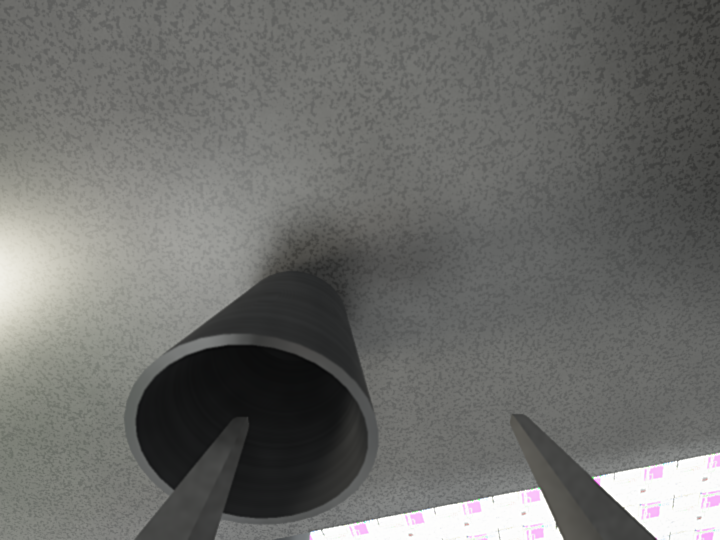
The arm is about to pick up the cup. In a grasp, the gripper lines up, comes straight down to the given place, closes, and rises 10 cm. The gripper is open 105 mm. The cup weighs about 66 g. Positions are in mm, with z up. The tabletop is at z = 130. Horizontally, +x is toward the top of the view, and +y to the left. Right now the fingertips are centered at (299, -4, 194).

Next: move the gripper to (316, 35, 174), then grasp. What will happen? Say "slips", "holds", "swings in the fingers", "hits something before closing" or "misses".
holds

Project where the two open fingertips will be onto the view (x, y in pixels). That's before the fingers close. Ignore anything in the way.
(166, 357) and (407, 355)

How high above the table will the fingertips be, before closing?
44 mm
